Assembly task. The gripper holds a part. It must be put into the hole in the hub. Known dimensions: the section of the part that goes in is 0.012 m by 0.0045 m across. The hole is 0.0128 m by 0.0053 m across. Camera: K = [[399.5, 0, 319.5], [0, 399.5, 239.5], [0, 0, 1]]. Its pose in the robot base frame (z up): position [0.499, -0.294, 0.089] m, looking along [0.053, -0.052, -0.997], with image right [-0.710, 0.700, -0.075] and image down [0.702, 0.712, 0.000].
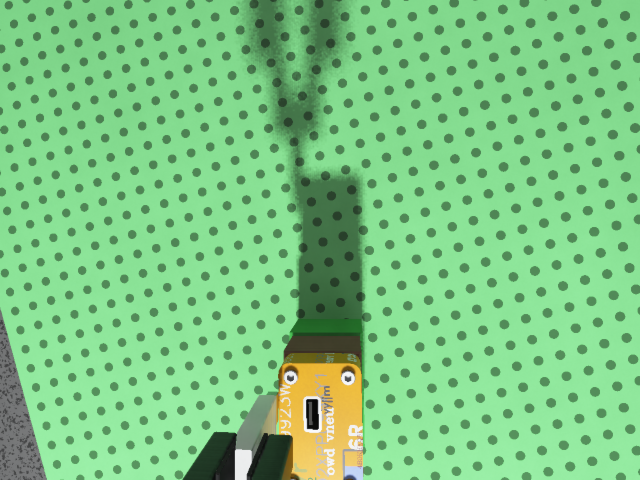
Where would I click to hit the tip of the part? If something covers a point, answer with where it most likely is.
(273, 405)

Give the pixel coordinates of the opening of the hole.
(312, 414)

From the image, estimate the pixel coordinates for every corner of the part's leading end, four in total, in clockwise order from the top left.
(268, 391), (278, 391), (278, 420), (267, 420)

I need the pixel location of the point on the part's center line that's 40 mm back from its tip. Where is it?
(249, 458)

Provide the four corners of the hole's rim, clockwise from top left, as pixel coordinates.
(305, 398), (318, 399), (319, 429), (306, 429)

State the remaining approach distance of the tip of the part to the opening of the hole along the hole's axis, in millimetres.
1.8 mm

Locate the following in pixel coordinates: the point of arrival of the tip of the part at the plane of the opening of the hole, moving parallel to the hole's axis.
(274, 404)

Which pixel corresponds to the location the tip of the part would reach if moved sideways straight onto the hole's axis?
(312, 416)

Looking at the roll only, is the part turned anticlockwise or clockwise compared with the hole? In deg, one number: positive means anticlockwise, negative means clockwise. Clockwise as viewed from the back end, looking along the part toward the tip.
-1.4

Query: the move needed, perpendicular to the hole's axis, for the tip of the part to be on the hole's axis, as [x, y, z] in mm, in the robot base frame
[-8.8, 14.0, 0.0]

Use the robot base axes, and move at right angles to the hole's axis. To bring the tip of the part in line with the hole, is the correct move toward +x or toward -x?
-x

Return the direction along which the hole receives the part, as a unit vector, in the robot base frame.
[0.00, 0.00, -1.00]

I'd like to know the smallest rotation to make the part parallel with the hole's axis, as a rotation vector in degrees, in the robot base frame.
[0, 0, 0]

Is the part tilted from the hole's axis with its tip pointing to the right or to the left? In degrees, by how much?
Left, 0.1°

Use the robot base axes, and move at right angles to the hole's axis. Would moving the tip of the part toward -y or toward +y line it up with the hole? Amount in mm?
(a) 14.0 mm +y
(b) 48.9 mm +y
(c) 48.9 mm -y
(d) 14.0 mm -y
a

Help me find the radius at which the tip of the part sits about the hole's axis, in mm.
16.6 mm
